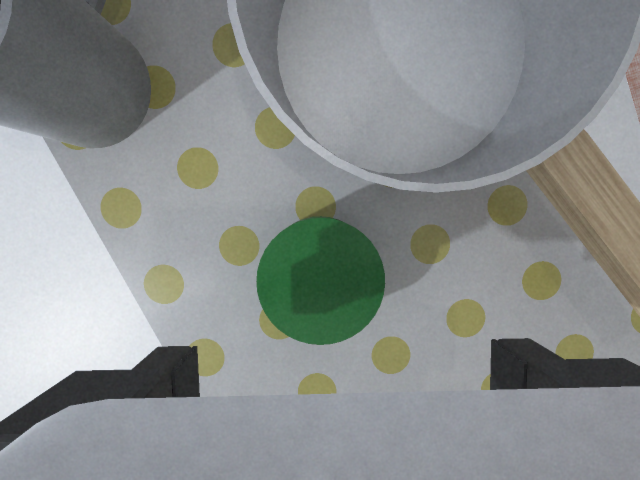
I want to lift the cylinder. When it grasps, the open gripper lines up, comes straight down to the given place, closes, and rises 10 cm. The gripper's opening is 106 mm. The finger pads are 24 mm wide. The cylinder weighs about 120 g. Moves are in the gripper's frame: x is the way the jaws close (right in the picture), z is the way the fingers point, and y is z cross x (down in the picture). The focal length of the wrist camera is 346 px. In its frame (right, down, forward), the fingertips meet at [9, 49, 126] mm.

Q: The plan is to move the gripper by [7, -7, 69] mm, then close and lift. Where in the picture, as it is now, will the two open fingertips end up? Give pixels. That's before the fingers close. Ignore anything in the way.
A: [251, 305] and [440, 301]

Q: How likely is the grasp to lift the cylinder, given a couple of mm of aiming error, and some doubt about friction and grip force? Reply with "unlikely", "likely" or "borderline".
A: likely
